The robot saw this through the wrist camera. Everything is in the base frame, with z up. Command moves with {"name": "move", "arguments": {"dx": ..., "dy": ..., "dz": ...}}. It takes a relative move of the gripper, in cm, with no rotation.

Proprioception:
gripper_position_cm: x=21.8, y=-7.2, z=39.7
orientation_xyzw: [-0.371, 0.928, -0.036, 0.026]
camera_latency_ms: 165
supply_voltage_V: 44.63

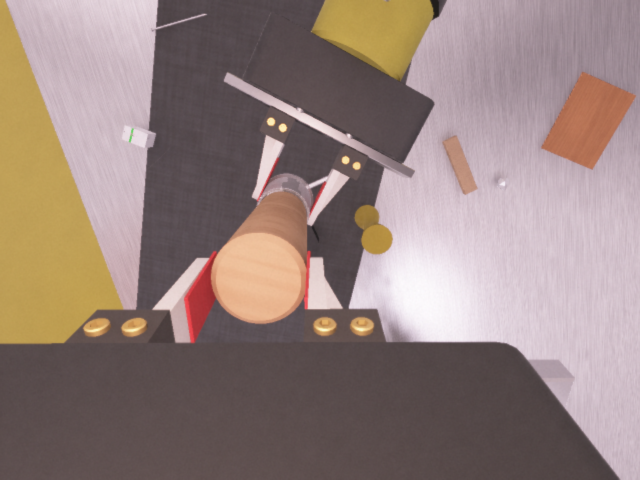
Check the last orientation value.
[-0.371, 0.928, -0.036, 0.026]
